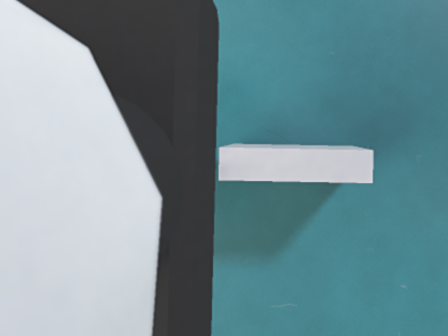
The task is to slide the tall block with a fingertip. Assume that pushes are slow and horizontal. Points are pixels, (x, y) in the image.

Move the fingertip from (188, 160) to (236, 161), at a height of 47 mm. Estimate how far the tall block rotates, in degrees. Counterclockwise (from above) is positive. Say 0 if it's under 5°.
0
